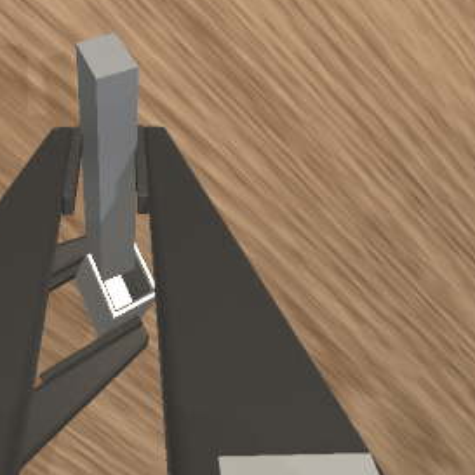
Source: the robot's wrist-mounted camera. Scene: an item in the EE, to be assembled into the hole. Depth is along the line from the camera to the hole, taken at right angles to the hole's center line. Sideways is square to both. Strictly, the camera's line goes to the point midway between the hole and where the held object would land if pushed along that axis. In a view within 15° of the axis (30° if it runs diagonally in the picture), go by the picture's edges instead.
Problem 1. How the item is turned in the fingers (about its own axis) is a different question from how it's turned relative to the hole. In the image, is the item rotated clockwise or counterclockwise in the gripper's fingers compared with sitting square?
counterclockwise

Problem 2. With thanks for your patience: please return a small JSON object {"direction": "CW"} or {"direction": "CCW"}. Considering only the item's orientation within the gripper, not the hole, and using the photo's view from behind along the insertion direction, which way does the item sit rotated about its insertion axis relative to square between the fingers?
{"direction": "CCW"}

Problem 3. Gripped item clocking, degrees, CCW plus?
+23°

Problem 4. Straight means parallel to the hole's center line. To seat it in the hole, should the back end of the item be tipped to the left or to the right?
right

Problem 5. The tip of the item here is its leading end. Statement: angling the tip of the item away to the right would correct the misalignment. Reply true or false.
false

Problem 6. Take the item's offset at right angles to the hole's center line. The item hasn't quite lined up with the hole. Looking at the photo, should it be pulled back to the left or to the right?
It should be pulled back to the right.

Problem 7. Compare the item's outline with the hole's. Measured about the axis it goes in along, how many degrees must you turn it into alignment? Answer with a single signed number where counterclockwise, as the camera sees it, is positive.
+5 degrees

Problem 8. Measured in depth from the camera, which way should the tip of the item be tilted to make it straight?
Away from the camera
